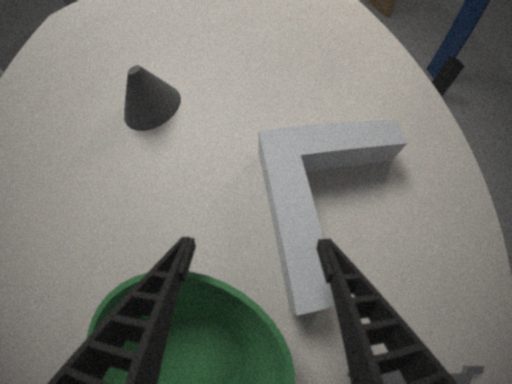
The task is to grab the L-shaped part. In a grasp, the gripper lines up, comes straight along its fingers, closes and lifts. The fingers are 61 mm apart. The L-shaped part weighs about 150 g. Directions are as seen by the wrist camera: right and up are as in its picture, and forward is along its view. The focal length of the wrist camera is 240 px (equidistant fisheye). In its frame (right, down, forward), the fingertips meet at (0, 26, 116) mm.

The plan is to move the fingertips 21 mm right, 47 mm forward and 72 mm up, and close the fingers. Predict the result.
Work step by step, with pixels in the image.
Open fingertips: (242, 124) and (327, 127)
Their height above the table: 38 mm
Way in: clear.
Between the pads: nothing. They close 7 mm to the side of it.
Answer: The fingers miss it, and close on air.

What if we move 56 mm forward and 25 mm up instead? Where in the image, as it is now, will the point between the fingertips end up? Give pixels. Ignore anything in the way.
(256, 193)

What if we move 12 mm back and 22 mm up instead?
(255, 199)
